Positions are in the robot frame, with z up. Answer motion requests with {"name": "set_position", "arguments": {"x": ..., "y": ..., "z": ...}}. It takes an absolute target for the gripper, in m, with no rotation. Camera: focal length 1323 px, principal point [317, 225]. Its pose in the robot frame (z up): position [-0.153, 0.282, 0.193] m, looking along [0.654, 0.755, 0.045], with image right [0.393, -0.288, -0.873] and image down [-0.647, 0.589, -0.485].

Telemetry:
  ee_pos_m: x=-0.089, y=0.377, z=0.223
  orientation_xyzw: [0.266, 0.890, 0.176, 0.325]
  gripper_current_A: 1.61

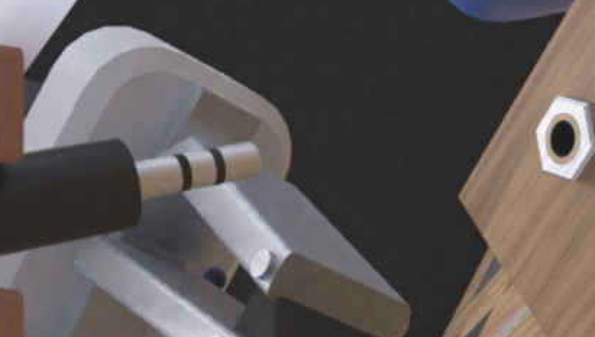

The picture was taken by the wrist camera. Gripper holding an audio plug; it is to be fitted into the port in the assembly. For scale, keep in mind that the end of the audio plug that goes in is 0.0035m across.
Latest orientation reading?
[0.266, 0.890, 0.176, 0.325]
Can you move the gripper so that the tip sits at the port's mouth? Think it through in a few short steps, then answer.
Now at x=-0.089, y=0.377, z=0.223
Move by x=0.028, y=0.003, z=-0.026
x: -0.089 + 0.028 = -0.061
y: 0.377 + 0.003 = 0.380
z: 0.223 - 0.026 = 0.197
=> {"name": "set_position", "arguments": {"x": -0.061, "y": 0.380, "z": 0.197}}
